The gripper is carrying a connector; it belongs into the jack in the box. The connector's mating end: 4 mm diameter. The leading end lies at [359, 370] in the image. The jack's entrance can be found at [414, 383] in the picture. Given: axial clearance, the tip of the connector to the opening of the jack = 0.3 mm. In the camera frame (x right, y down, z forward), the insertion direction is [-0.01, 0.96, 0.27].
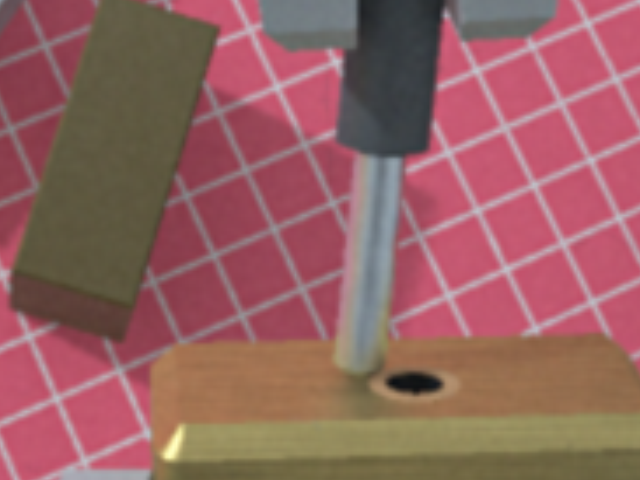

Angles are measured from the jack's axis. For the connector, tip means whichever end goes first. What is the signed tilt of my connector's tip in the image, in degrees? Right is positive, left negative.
-5°
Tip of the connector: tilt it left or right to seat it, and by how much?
Right by 5°
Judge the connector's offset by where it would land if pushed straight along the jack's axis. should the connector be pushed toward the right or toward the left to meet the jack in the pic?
toward the right
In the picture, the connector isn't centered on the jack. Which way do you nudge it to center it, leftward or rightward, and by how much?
Rightward, 4.3 mm
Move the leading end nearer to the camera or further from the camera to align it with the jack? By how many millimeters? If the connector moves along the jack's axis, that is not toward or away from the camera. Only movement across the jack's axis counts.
nearer, 1.6 mm
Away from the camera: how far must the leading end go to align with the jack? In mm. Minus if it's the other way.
-1.6
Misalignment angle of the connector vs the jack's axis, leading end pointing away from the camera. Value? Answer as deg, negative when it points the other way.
-4
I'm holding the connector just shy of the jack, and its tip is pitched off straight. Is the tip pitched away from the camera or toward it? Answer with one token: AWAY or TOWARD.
TOWARD
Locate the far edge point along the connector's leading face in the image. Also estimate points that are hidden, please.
[359, 364]
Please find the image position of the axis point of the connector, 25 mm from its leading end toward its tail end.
[391, 53]
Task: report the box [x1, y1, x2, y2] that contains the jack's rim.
[384, 372, 444, 395]
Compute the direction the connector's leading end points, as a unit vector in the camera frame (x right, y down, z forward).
[-0.09, 0.98, 0.20]
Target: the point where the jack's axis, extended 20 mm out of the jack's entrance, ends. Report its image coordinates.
[420, 133]
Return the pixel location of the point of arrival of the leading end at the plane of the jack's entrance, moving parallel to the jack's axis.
[359, 374]
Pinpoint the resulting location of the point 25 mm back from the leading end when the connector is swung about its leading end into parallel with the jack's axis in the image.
[364, 57]
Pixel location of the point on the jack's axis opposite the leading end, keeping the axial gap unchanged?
[414, 380]
